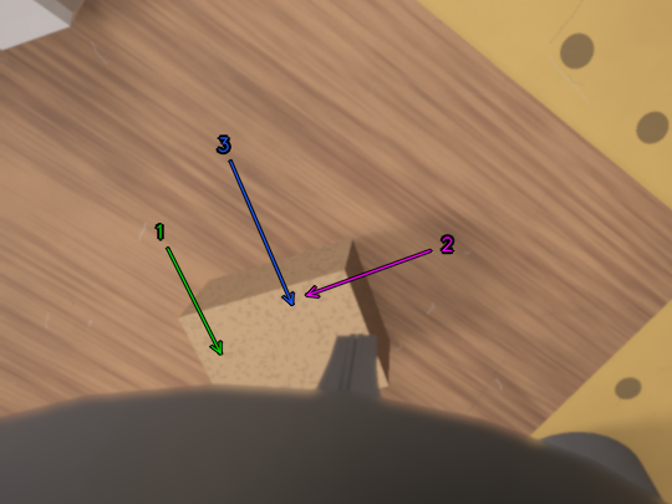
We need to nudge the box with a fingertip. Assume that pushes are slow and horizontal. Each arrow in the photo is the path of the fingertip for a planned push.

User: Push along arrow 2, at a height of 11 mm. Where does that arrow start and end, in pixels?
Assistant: From (430, 250) to (307, 295)

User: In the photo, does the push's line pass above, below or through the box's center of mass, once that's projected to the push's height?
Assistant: Above it

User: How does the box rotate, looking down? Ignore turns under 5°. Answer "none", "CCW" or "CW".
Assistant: CCW
